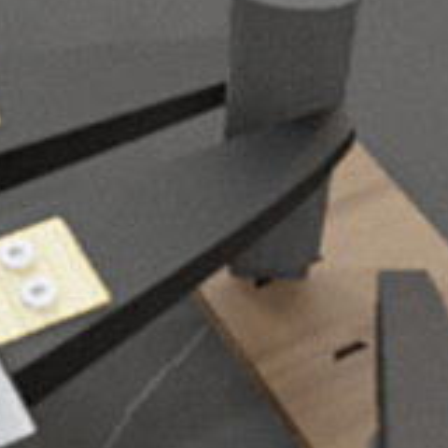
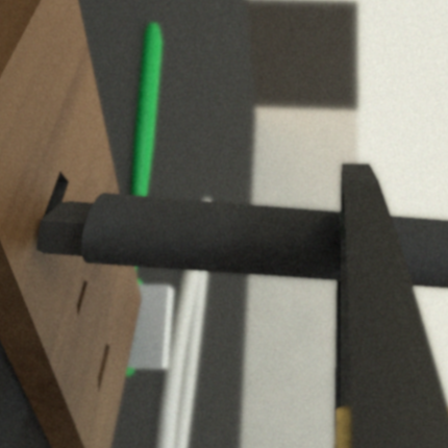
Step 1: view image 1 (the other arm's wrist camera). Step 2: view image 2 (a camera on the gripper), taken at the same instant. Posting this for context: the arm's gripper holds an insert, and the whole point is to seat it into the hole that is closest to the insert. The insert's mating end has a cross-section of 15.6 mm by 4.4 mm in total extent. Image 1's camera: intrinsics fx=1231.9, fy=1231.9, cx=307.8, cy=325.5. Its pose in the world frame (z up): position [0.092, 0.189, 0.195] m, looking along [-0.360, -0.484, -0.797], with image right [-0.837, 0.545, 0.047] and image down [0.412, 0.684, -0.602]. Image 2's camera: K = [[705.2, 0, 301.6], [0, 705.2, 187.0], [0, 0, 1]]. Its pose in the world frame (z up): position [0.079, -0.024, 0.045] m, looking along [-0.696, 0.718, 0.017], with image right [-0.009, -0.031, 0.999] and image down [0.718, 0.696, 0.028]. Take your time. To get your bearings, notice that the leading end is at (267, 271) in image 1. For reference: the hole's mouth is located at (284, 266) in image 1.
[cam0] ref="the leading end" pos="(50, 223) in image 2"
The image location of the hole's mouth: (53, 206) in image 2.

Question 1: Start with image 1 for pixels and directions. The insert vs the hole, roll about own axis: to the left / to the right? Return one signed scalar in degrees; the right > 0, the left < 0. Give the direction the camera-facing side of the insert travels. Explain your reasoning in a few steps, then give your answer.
Across its leading end, its midline runs from (233, 269) to (302, 272)
Matched to the hole, that would run from (237, 284) to (297, 258)
So it's rolled about 31° to the left
Answer: -31
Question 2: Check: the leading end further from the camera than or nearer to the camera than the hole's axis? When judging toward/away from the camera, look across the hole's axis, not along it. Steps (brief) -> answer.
Image 1: leading end at (267, 271), hole at (284, 266)
Image 2: leading end at (50, 223), hole at (53, 206)
Let g be the gap along the axis, d the offset away from image 1's camera, and s the offset to the right in image 1
s ≈ -3.3 mm
In image 1 it looks -1.1 mm out along the axis: 0.64 g + 0.77 d + 0.01 s = -1.1
In image 2 it looks -0.4 mm out along the axis: 0.95 g - 0.08 d + 0.31 s = -0.4
Solving: g = 0.5 mm, d = -1.8 mm
Answer: Nearer
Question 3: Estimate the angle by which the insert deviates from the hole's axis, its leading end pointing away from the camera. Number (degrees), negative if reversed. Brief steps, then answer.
If it were straight, the insert would be seen about 40° from end-on
It's seen about 36° from end-on
Its back end leans 40 - 36 = 4° nearer to the camera, so its leading end points further from the camera
Answer: 4
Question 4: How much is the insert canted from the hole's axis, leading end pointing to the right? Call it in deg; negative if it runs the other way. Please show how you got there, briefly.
Leading end at (267, 271)
50 mm back along its center line: (286, 91)
If it were straight, that would be at (274, 77)
The difference has a component of 12.8 px to the right
At about 6.11 px/mm, that's 12.8 / 6.11 = 2.1 mm
Its back end leans asin(2.1 / 50) = 2° that way, so its leading end points to the left
Answer: -2
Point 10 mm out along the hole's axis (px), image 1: (286, 232)
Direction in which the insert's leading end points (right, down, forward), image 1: [-0.09, 0.55, 0.83]
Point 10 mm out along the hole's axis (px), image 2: (116, 208)
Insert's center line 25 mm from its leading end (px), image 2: (212, 235)
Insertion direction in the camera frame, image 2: [-1.00, -0.03, -0.02]
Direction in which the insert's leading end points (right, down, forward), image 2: [-0.99, -0.08, -0.07]
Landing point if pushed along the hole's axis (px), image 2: (47, 223)
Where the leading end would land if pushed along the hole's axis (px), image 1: (267, 272)
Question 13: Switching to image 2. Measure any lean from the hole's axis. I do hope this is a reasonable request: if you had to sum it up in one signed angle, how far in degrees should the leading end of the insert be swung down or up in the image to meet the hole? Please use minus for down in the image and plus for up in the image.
-3°
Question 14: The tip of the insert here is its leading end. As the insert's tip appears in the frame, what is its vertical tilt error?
Tip tilted up
